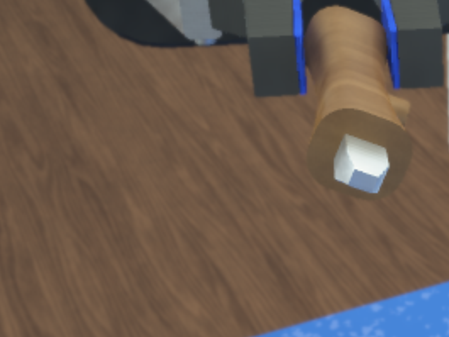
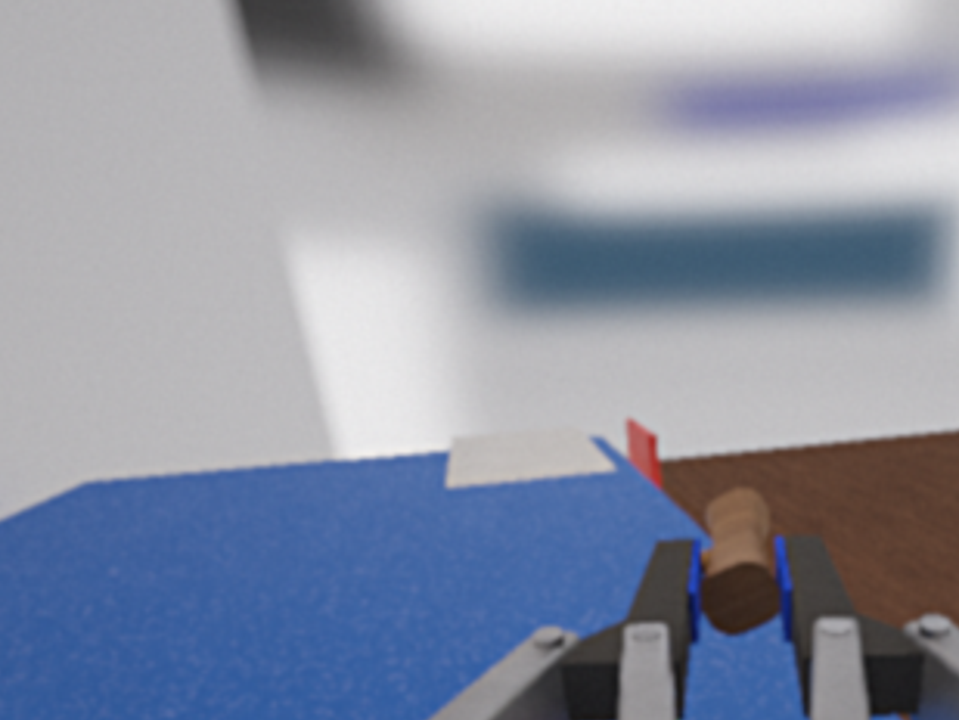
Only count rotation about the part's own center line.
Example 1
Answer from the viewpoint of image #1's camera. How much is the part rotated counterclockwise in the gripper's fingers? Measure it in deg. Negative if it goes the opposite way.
-25
